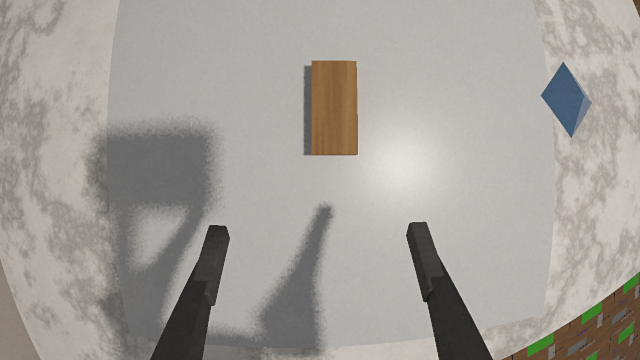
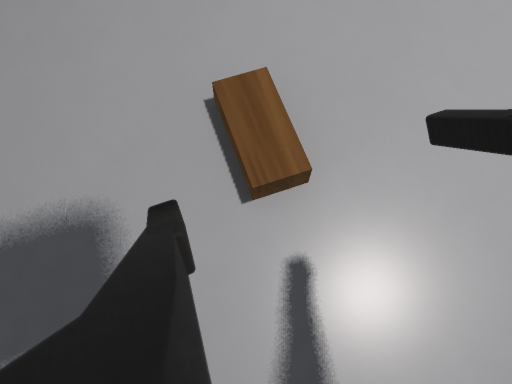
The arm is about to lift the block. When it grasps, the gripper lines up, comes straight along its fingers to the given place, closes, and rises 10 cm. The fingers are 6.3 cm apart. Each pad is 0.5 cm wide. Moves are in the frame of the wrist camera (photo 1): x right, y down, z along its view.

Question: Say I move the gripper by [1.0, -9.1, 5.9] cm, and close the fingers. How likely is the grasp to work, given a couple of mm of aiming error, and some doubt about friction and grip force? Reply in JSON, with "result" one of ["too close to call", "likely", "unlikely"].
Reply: {"result": "unlikely"}

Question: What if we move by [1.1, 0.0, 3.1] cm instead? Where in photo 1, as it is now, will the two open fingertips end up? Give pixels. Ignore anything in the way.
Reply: [271, 221] and [411, 218]

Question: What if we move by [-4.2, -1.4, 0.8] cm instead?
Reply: [137, 189] and [288, 187]

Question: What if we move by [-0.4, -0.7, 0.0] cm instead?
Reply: [217, 213] and [396, 210]

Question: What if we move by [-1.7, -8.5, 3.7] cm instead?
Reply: [222, 45] and [349, 40]

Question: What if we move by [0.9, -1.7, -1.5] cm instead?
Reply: [242, 183] and [446, 180]

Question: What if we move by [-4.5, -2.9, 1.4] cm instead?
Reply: [140, 156] and [282, 151]

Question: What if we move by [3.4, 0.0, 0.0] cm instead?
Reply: [325, 233] and [490, 225]

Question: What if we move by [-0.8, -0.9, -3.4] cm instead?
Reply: [163, 216] and [411, 214]
